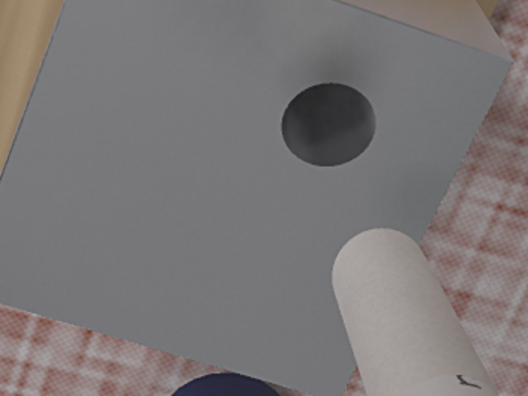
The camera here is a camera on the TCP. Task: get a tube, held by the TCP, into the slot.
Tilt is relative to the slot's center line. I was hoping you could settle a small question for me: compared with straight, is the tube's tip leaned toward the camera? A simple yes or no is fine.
No

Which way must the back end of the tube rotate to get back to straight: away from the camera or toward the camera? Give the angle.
Away from the camera, 12°

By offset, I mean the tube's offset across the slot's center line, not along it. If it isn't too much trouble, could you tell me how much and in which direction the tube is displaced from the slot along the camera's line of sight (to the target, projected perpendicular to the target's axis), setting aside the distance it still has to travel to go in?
8.8 mm away from the camera

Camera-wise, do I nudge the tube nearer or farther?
nearer

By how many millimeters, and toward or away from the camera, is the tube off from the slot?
8.8 mm away from the camera.

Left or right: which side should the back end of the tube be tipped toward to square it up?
Left

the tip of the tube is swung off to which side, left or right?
left

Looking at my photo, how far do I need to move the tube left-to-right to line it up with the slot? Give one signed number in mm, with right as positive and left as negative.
-2.7 mm

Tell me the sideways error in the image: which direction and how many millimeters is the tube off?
Right, 2.7 mm
